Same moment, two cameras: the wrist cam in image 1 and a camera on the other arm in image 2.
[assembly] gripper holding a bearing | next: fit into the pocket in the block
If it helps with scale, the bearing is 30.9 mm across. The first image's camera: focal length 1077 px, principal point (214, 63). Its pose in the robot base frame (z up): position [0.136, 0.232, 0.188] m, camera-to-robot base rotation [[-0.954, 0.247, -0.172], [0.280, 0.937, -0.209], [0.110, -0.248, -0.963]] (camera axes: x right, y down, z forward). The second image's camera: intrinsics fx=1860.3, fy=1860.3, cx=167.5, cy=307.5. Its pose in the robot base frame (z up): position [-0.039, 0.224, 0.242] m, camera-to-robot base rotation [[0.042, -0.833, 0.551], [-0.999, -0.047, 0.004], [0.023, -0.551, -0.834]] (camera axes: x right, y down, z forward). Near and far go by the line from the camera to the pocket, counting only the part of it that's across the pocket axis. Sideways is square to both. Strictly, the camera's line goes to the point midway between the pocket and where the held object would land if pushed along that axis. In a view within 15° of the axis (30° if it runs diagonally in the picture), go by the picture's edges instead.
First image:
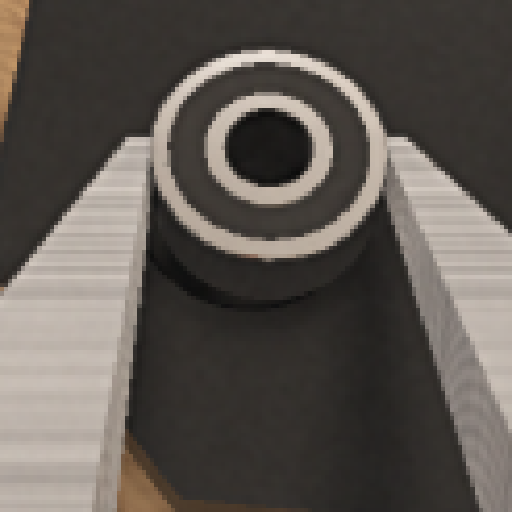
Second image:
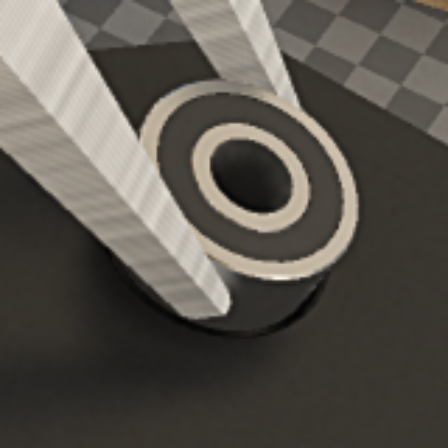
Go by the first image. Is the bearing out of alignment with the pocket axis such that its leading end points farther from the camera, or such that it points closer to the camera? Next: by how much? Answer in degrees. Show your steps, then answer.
If it were straight, the bearing would be seen about 22° from end-on
It's seen about 27° from end-on
Its rear end leans 27 - 22 = 5° farther from the camera, so its leading end points closer to the camera
=> Closer, 5 deg
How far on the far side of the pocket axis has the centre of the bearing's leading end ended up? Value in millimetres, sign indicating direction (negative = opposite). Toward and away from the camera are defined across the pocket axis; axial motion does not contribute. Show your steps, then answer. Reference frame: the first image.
The first image: leading end at (264, 194), pocket at (247, 195)
The second image: leading end at (211, 230), pocket at (216, 233)
Let g be the gap along the axis, d the offset away from the first image's camera, and s the offset to the right in the first image
s ≈ 2.4 mm
In the first image it looks 0.5 mm out along the axis: 0.38 g + 0.93 d - 0.02 s = 0.5
In the second image it looks -0.1 mm out along the axis: 0.63 g - 0.09 d - 0.77 s = -0.1
Solving: g = 2.7 mm, d = -0.5 mm
=> -0.5
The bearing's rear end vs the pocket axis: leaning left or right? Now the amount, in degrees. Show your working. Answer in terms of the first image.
Leading end at (264, 194)
10 mm back along its center line: (267, 159)
If it were straight, that would be at (270, 165)
The difference has a component of 3.8 px left
At about 7.63 px/mm, that's 3.8 / 7.63 = 0.5 mm
Its rear end leans asin(0.5 / 10) = 3° that way, so its leading end points right
=> Left, 3 deg
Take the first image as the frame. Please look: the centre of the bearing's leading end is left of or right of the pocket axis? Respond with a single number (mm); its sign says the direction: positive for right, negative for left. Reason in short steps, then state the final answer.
Leading end at (264, 194), pocket at (247, 195)
Gap along the axis ≈ 2.7 mm
Pushed straight in, it lands at (263, 201)
Its miss has a component of 16.8 px right
Scale that way ≈ 7.07 px/mm
Offset = 16.8 / 7.07 = 2.4 mm
=> +2.4
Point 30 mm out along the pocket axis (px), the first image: (263, 99)
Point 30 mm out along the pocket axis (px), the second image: (290, 98)
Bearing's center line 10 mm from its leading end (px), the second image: (241, 189)
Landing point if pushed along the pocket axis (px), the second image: (205, 242)
